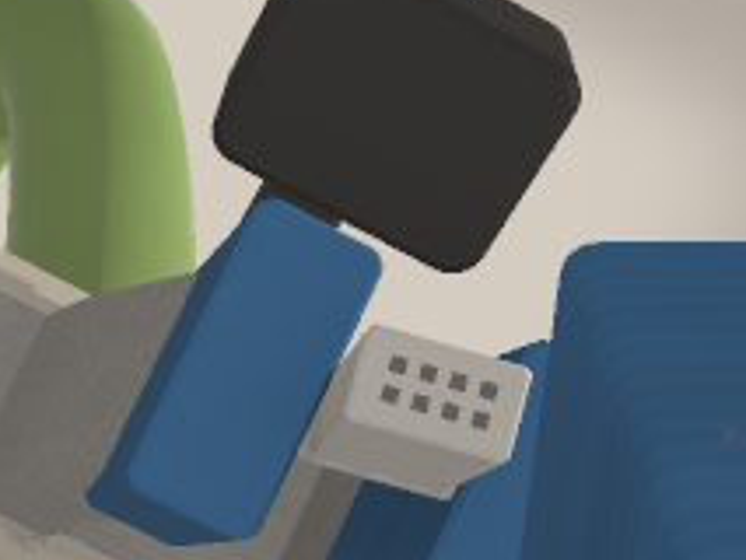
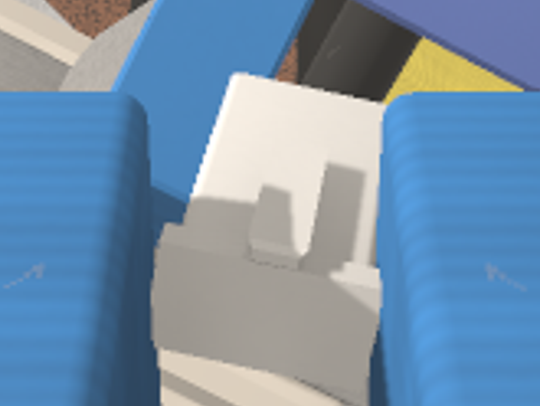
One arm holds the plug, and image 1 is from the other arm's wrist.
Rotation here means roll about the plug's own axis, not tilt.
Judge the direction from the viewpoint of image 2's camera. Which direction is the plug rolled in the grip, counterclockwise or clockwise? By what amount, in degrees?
clockwise, 10 degrees

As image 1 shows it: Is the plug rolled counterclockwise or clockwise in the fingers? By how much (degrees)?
counterclockwise, 10 degrees
